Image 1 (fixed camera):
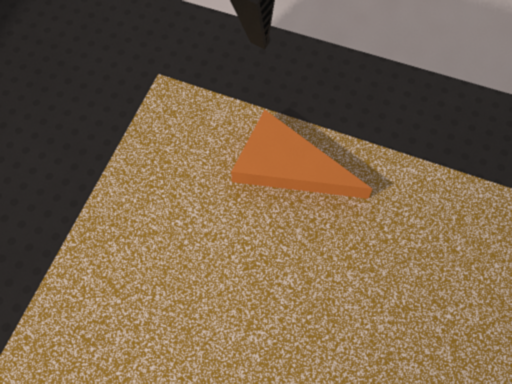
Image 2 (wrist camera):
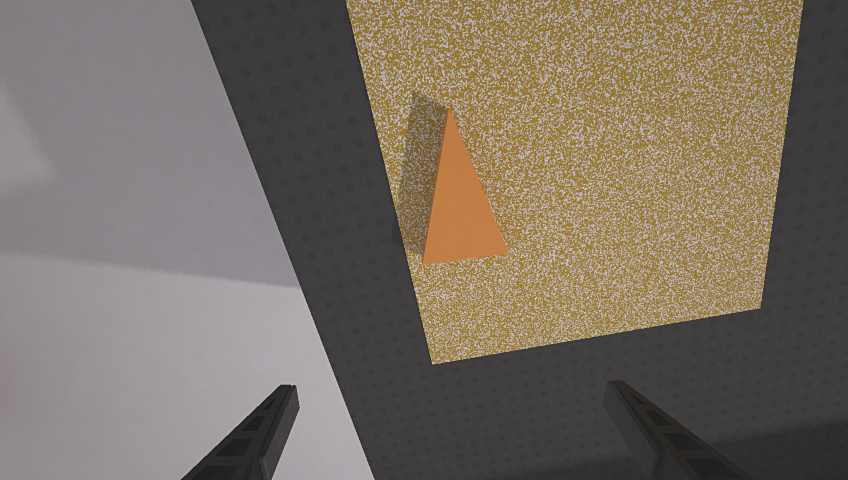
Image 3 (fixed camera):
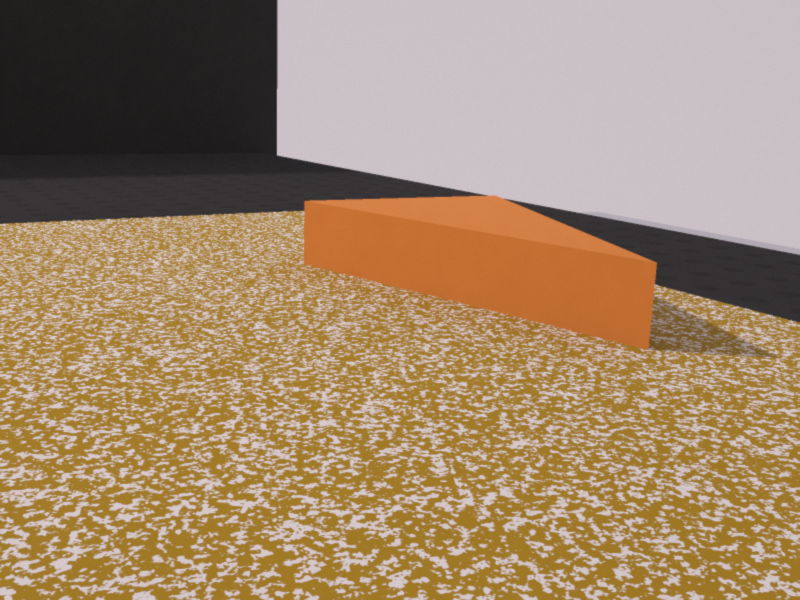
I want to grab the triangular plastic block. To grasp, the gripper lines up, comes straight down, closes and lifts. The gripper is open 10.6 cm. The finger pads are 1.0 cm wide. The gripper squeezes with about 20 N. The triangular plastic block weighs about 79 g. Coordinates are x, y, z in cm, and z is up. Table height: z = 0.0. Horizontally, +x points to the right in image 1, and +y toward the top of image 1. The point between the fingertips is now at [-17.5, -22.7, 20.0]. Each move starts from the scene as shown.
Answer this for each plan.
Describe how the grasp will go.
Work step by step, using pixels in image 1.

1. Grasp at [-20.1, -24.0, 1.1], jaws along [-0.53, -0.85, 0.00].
Open fingertips: [229, 193] and [289, 108]
Their height above the table: 1.1 cm
Way in: clear.
The fingers overlap it by 0.9 cm from their tips.
Width at the pads: 6.7 cm
Once gripped, the pads press on it about 15° from head-on.
Weight: about 79 g
Center of mass: [288, 161], 2.8 cm horizontally from the middle of where it's gripped
The pads can hold that.
Answer: It's held firmly, and lifts cleanly.

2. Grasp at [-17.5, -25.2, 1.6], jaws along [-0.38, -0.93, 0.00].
Open fingertips: [268, 207] and [309, 112]
Their height above the table: 1.6 cm
Way in: clear.
The fingers overlap it by 0.4 cm from their tips.
Width at the pads: 5.0 cm
Once gripped, the pads press on it about 15° from head-on.
Weight: about 79 g
Center of mass: [288, 161], 0.2 cm horizontally from the middle of where it's gripped
The pads can hold that.
Answer: It's held firmly, and lifts cleanly.

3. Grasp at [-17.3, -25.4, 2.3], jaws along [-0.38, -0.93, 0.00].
Open fingertips: [271, 206] and [313, 110]
Their height above the table: 2.3 cm
Way in: clear.
Between the pads: nothing. They close 0.3 cm short of it.
Answer: The fingers miss it, and close on air.

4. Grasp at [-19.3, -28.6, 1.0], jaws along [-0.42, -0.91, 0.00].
Open fingertips: [244, 245] and [293, 148]
Their height above the table: 1.0 cm
Way in: a finger hits the triangular plastic block at [289, 140].
Answer: A finger hits the triangular plastic block on the way in.

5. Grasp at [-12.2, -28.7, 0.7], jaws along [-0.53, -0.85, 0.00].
Open fingertips: [320, 244] and [376, 153]
Their height above the table: 0.7 cm
Way in: clear.
The fingers overlap it by 1.3 cm from their tips.
Width at the pads: 1.1 cm
Once gripped, the pads press on it about 15° from head-on.
Weight: about 79 g
Center of mass: [288, 161], 6.5 cm horizontally from the middle of where it's gripped
The pads can hold that.
Answer: It's held firmly, and lifts cleanly.
